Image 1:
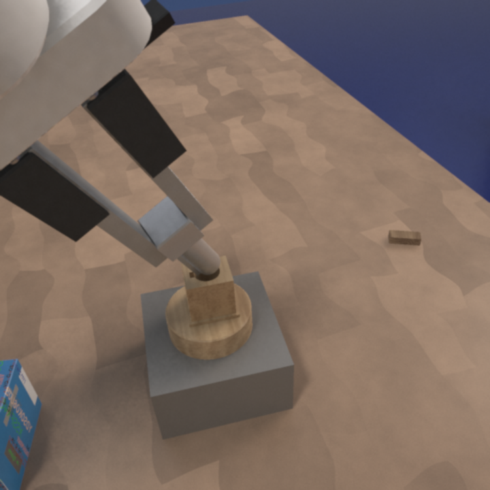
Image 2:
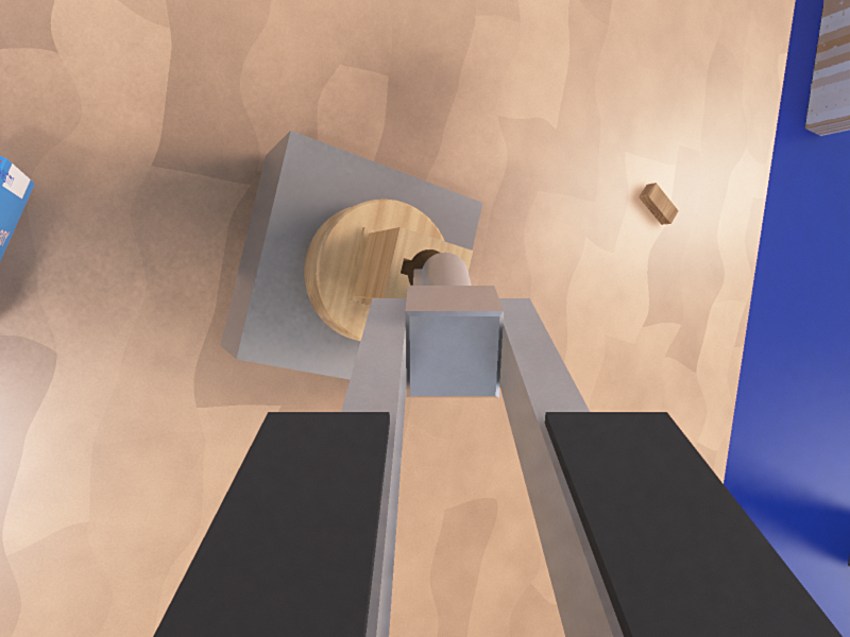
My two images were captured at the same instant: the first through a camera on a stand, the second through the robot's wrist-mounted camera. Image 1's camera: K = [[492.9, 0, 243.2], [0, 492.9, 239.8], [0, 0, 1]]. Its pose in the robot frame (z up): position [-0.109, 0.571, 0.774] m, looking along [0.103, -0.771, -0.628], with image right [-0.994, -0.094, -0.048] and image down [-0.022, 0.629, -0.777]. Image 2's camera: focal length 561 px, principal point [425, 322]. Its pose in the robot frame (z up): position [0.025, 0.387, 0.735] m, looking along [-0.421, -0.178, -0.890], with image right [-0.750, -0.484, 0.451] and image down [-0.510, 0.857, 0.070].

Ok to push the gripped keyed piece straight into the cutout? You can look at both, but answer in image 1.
No. Tilt the gripped keyed piece's back end 18° right and 26° away from the camera, pivoting on its tip. Roll it 18° clockwise, as seen from its back end. Move the gripped keyed piece 2.0 mm left. Then guide it straight in.
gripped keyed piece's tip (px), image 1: [208, 262]
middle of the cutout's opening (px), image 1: [206, 272]
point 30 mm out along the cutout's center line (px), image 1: [202, 236]
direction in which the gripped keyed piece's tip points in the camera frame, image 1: [0.29, 0.37, 0.88]
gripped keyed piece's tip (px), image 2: [444, 274]
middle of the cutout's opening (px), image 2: [430, 273]
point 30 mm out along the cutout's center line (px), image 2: [473, 273]
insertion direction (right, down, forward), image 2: [-0.45, -0.07, 0.89]
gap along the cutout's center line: 7.4 mm
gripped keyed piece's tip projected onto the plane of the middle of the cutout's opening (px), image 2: [434, 275]
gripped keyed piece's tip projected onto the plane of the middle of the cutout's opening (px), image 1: [209, 271]
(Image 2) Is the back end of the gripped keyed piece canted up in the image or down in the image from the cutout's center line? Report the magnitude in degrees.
down, 16°
